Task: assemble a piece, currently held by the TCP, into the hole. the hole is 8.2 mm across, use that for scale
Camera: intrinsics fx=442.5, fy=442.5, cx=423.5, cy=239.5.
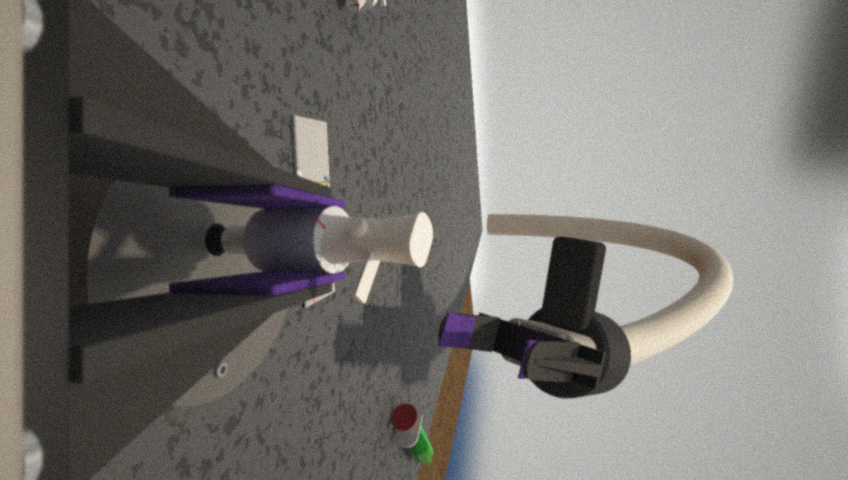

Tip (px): [232, 240]
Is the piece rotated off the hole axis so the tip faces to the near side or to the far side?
Far side
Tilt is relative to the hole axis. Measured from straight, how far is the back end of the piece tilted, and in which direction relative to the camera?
9.7°, toward the camera
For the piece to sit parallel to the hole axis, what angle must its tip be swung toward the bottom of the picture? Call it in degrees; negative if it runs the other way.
-1.3
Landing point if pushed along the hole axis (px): [217, 239]
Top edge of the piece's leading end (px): [232, 225]
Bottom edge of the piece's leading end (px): [232, 254]
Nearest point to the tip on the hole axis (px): [232, 240]
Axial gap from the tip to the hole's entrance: 4.9 mm
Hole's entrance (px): [217, 239]
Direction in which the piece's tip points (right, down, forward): [-0.90, 0.00, 0.43]
